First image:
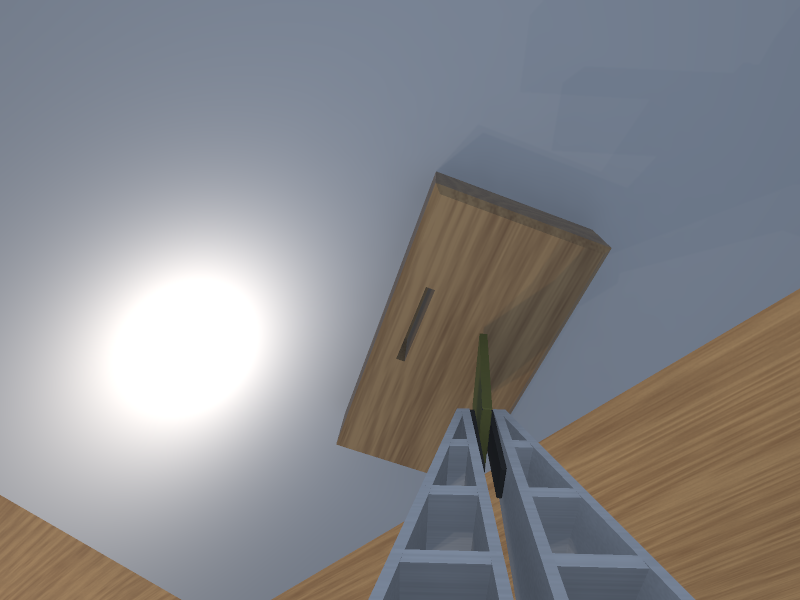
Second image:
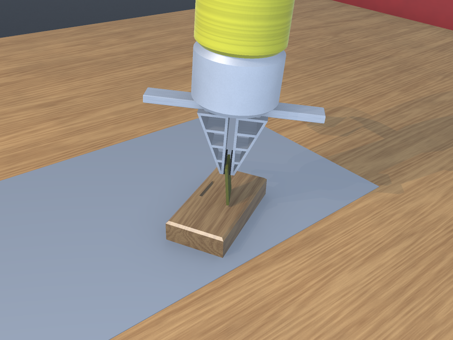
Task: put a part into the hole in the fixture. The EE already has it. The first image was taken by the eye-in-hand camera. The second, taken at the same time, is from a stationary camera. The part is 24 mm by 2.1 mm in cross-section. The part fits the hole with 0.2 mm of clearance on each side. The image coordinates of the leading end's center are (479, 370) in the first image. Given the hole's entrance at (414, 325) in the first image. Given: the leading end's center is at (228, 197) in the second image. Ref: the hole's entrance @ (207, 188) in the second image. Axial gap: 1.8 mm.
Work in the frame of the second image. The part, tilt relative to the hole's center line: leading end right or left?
Right

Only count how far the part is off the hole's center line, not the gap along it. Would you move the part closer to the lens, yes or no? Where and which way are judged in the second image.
No

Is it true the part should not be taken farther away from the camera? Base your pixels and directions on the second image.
No

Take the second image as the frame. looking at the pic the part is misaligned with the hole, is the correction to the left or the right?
to the left

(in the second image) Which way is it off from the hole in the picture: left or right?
Right

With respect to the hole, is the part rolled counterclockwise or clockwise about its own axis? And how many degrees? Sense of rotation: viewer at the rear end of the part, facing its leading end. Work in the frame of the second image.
Counterclockwise, 19°

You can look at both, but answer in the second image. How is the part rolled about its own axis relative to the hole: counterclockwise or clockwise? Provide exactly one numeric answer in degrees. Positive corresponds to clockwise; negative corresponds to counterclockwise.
-19

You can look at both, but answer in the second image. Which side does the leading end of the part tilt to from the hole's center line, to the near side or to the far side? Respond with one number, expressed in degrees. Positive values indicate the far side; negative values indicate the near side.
-2

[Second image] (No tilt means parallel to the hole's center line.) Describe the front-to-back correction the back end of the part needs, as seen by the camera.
Leaning toward the camera

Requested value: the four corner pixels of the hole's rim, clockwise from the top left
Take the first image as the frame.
(425, 286), (435, 290), (404, 361), (396, 358)

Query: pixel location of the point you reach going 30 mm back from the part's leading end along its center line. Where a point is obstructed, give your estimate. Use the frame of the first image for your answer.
(481, 446)

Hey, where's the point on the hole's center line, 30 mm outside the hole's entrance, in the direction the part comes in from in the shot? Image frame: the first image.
(408, 394)

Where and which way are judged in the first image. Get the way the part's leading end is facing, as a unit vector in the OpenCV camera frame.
[0.15, -0.42, 0.90]

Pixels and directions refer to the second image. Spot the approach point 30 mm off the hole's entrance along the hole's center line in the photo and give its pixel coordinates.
(207, 156)

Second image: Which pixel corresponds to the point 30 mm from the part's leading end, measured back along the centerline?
(227, 164)

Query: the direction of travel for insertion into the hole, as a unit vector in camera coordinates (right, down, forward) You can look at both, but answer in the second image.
[-0.03, 0.85, 0.52]

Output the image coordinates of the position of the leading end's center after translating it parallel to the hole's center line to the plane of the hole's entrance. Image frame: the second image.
(228, 198)

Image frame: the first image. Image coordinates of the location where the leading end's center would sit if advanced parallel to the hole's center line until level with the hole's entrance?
(479, 366)
